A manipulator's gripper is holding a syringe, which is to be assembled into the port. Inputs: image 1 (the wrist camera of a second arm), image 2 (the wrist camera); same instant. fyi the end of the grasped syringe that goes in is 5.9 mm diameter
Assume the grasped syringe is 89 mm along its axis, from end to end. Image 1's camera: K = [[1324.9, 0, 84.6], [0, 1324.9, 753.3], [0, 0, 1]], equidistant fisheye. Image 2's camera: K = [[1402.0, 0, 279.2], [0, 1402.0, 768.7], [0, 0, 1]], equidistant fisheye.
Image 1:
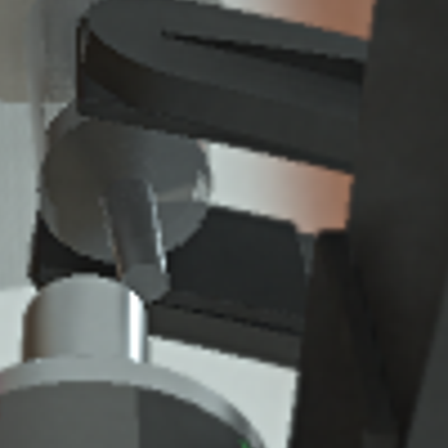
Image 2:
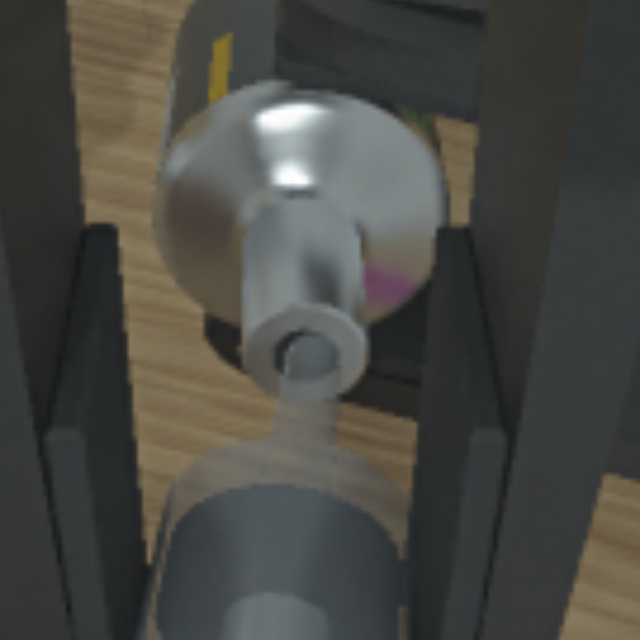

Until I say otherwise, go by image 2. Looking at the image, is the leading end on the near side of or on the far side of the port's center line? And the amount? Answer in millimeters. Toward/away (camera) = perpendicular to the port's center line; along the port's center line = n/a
Near side, 5.9 mm
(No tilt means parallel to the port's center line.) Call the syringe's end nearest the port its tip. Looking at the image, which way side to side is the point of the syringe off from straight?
Right
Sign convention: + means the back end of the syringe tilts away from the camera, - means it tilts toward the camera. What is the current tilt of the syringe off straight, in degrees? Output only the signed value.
+2
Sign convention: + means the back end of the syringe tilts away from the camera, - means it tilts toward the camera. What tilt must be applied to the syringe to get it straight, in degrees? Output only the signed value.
-2
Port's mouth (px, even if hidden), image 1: [85, 323]
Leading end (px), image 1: [144, 283]
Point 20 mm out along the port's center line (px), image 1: [85, 210]
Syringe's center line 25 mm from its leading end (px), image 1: [122, 174]
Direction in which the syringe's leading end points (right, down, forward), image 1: [0.07, 0.78, -0.62]
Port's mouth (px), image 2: [304, 356]
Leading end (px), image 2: [315, 354]
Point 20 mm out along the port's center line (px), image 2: [307, 501]
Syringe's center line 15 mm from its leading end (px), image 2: [298, 473]
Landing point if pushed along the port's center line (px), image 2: [313, 306]
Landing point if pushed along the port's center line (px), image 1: [147, 328]
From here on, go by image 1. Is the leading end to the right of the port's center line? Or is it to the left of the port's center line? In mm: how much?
Right, 5.9 mm
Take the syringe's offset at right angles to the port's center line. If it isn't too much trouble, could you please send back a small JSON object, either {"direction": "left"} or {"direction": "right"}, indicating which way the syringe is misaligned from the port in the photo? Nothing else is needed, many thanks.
{"direction": "right"}
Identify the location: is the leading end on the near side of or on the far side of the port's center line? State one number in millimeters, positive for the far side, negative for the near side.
0.8
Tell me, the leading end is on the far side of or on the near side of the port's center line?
Far side
